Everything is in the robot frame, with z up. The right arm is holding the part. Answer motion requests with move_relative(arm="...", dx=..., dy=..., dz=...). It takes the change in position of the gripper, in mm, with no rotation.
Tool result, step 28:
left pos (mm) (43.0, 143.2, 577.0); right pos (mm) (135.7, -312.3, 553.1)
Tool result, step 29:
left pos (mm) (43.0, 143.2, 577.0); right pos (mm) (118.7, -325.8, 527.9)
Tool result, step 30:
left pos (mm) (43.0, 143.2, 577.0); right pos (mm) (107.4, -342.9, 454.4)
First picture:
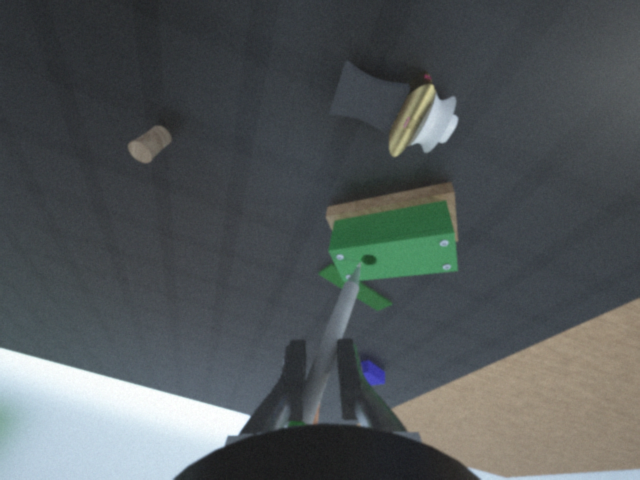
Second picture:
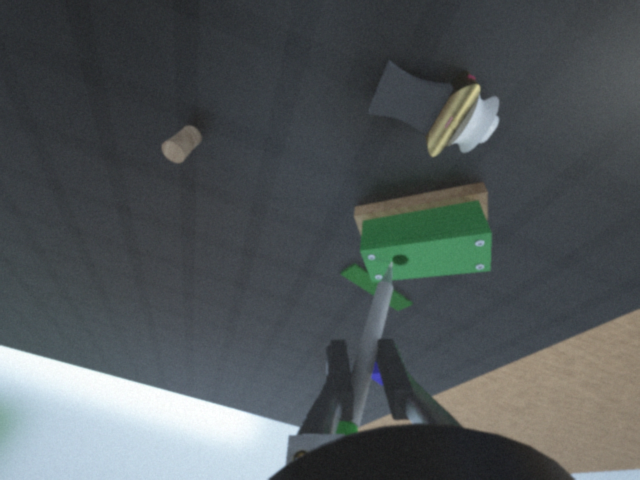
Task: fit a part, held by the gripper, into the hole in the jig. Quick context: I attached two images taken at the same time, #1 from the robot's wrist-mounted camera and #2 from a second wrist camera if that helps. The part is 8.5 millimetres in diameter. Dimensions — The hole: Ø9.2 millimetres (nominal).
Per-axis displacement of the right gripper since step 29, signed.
(-11.3, -17.1, -73.5)

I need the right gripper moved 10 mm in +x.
move_relative(arm="right", dx=10.0, dy=0.0, dz=0.0)

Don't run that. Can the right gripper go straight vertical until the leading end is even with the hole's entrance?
move_relative(arm="right", dx=0.0, dy=0.0, dz=-0.2)
